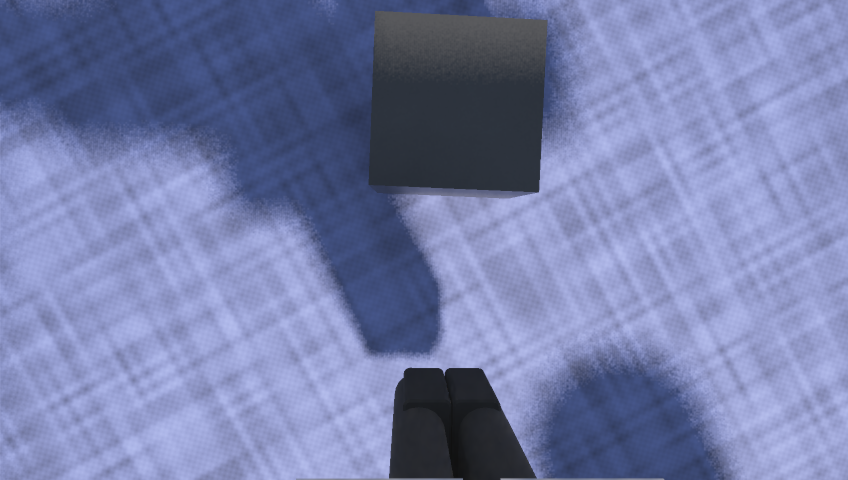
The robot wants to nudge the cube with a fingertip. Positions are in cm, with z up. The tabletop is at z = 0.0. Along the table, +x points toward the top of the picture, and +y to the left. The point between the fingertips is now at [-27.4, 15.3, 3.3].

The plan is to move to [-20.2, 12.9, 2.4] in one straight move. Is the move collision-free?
No

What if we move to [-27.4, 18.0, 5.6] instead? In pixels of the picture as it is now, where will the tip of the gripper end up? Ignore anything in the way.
[324, 460]

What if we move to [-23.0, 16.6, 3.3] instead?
[391, 247]
